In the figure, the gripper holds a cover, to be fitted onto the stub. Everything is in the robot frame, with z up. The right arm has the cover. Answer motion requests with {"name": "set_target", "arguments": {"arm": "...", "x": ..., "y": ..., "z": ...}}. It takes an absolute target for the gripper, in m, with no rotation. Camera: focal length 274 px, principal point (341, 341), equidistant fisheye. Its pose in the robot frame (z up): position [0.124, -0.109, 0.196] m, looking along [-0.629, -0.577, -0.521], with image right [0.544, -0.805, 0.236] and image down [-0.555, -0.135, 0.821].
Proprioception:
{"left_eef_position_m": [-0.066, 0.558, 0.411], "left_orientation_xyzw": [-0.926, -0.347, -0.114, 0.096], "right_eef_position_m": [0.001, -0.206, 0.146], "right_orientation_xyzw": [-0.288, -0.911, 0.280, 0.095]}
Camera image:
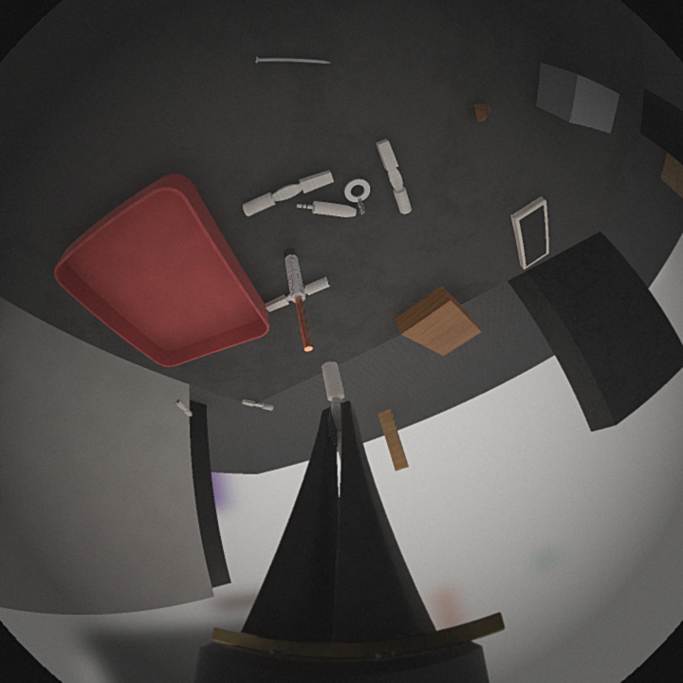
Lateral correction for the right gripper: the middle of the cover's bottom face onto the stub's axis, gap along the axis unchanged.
{"name": "set_target", "arguments": {"arm": "right", "x": -0.003, "y": -0.195, "z": 0.146}}
